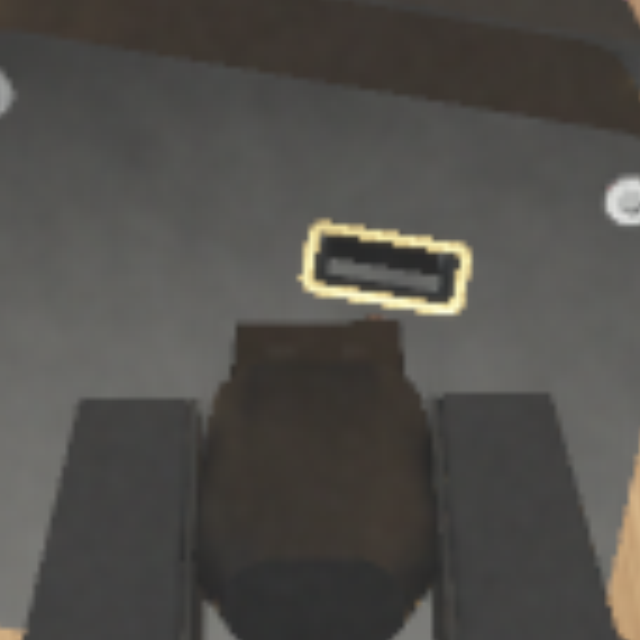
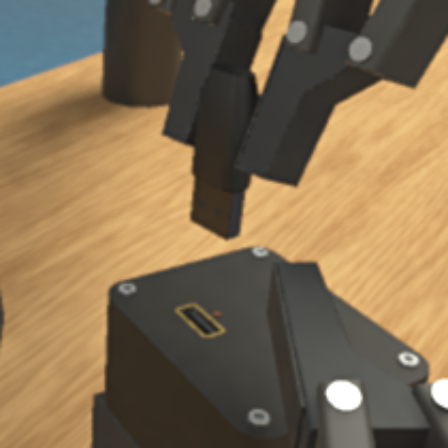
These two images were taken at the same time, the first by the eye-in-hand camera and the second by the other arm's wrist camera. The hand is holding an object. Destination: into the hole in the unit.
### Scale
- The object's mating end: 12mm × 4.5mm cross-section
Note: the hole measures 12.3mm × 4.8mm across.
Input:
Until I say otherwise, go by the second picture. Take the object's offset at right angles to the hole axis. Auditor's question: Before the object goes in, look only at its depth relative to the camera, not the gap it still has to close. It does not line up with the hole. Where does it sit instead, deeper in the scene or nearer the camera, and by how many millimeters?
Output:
Nearer the camera, 6.8 mm
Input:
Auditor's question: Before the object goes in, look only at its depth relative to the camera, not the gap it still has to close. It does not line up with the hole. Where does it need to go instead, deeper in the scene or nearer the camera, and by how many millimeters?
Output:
Deeper in the scene, 6.8 mm
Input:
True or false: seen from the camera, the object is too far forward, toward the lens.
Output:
True
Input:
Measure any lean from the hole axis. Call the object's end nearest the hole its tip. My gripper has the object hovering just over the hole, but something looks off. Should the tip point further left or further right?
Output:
Further right.
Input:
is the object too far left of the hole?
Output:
no
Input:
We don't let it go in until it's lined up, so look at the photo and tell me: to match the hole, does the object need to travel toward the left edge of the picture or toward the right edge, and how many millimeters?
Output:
Toward the left edge, 1.6 mm
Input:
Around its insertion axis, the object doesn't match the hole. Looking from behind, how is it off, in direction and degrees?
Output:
Counter-clockwise by 11°
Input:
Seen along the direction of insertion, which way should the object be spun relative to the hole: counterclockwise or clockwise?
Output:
It should be spun clockwise.
